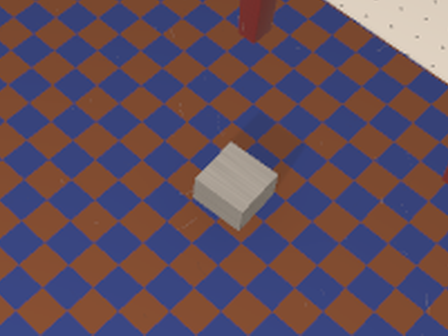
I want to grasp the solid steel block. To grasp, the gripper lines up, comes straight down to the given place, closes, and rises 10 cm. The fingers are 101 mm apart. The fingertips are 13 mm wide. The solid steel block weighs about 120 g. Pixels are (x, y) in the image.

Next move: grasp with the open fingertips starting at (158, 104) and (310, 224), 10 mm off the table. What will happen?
It's held firmly, and lifts cleanly.
